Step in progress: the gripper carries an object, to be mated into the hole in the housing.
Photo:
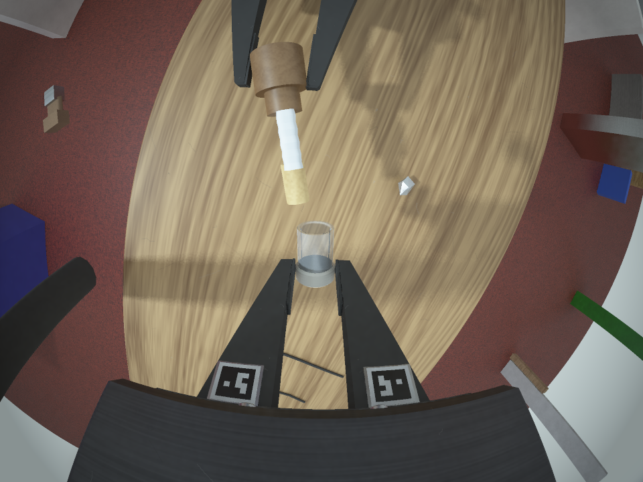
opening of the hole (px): [315, 227]
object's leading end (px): [298, 202]
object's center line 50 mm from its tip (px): [285, 121]
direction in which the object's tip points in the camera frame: [0.13, 0.92, 0.36]
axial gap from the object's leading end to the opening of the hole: 6 mm
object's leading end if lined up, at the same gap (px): [315, 217]
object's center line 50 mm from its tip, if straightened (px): [298, 120]
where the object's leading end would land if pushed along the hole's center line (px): [298, 210]
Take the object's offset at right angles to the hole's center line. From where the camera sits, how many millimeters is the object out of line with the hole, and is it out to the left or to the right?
10 mm, to the left
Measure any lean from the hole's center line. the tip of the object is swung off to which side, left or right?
right
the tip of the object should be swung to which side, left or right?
left
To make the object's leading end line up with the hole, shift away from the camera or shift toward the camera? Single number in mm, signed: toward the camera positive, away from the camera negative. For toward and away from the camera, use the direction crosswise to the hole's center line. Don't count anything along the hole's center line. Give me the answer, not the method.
26
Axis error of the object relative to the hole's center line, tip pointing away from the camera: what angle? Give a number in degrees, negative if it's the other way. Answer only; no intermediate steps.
-6
